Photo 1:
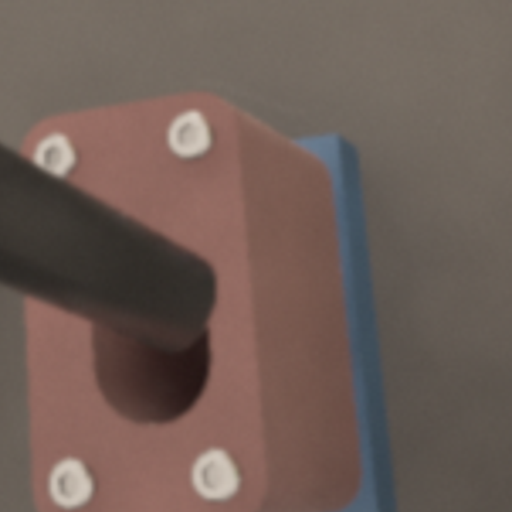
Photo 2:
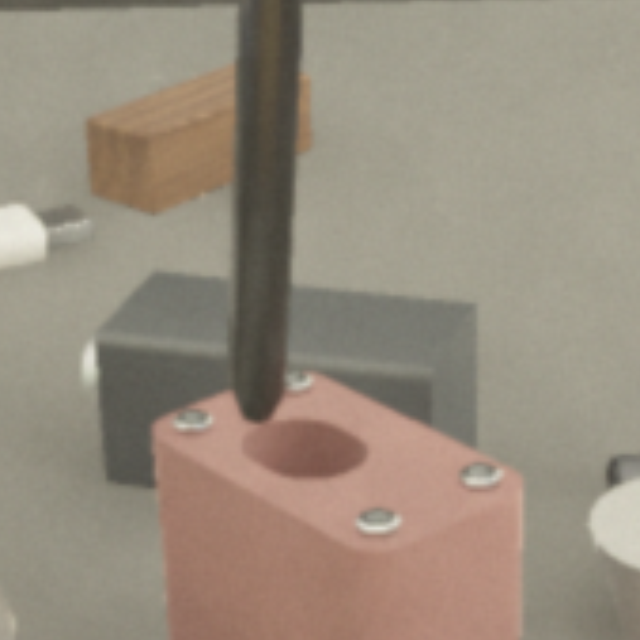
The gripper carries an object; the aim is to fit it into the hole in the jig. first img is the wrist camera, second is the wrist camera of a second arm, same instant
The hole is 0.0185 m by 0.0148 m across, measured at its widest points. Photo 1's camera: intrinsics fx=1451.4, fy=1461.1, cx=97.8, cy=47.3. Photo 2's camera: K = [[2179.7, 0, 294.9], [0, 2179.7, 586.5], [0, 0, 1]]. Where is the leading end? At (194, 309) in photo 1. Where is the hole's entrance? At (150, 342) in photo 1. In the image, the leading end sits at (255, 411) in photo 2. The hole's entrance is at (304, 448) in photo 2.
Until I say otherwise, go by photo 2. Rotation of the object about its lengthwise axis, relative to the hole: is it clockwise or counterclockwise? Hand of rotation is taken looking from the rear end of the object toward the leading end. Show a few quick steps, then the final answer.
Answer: Across its leading end, its midline runs from (239, 412) to (270, 409)
Matched to the hole, that would run from (242, 415) to (267, 406)
So it's rolled about 27° clockwise
=> clockwise
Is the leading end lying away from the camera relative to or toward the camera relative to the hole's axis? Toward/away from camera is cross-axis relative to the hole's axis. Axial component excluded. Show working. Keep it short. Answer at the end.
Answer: Photo 2: leading end at (255, 411), hole at (304, 448)
Photo 1: leading end at (194, 309), hole at (150, 342)
Let g be the gap along the axis, d the offset away from photo 2's camera, and s the offset to the right in photo 2
s ≈ -6.3 mm
In photo 2 it looks 5.0 mm out along the axis: 0.89 g + 0.46 d + 0.01 s = 5.0
In photo 1 it looks -4.1 mm across the axis (down is positive): 0.91 d - 0.42 s = -4.1
Solving: g = 9.5 mm, d = -7.4 mm
=> toward
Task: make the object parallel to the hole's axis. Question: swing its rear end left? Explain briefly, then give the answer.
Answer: Leading end at (255, 411)
50 mm back along its center line: (269, 38)
If it were straight, that would be at (235, 28)
The difference has a component of 33.1 px right
At about 8.6 px/mm, that's 33.1 / 8.6 = 3.8 mm
Its rear end leans asin(3.8 / 50) = 4° that way, so its leading end points left
=> yes
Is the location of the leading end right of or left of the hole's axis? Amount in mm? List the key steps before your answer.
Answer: Leading end at (255, 411), hole at (304, 448)
Gap along the axis ≈ 9.6 mm
Pushed straight in, it lands at (258, 476)
Its miss has a component of 47.2 px left
Scale that way ≈ 7.54 px/mm
Offset = 47.2 / 7.54 = 6.3 mm
=> left, 6.3 mm
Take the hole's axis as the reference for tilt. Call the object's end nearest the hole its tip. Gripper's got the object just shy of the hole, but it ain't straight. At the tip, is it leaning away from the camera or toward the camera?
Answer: Away
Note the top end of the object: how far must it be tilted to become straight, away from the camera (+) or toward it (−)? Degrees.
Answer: 4°
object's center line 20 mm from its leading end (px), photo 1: (114, 270)
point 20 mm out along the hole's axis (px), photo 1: (73, 330)
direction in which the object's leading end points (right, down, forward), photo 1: [0.44, 0.34, 0.83]
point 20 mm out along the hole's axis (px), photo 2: (299, 311)
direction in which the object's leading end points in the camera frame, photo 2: [-0.04, 0.81, 0.58]
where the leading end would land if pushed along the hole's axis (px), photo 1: (226, 316)
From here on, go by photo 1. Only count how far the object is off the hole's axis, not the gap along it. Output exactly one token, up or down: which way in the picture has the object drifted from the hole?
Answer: up
